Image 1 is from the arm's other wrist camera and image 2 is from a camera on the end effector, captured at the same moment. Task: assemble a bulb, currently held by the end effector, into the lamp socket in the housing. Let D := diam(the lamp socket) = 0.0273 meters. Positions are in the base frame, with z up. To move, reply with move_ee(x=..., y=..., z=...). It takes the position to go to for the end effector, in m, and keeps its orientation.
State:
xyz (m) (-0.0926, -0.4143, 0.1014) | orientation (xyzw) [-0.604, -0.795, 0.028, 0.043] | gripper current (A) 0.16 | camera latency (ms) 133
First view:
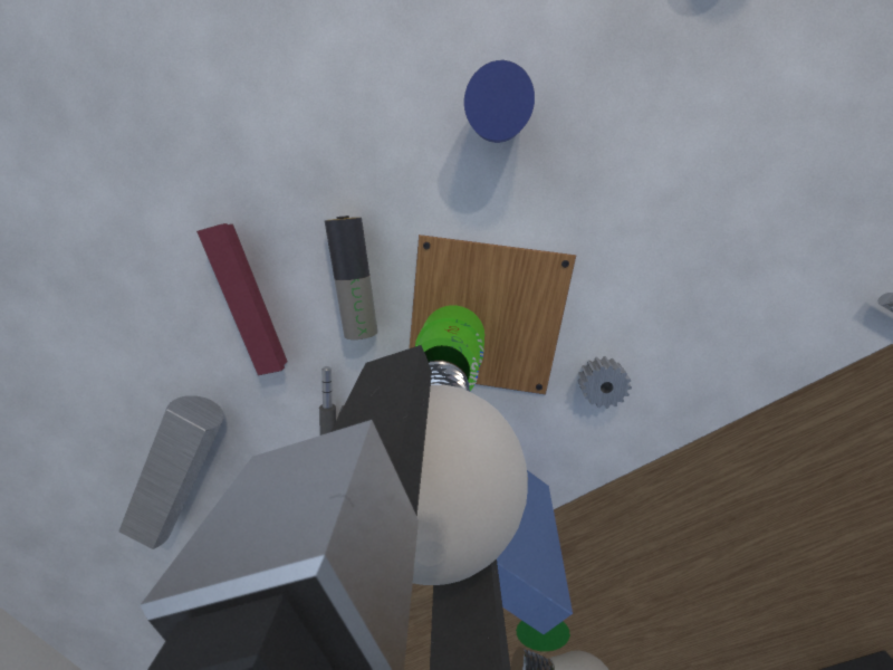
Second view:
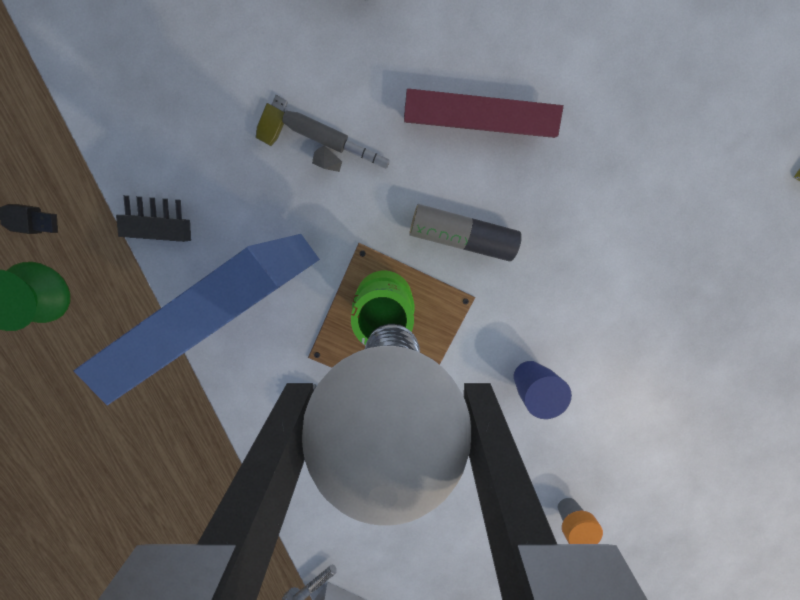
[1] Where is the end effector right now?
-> (-0.0926, -0.4143, 0.1014)
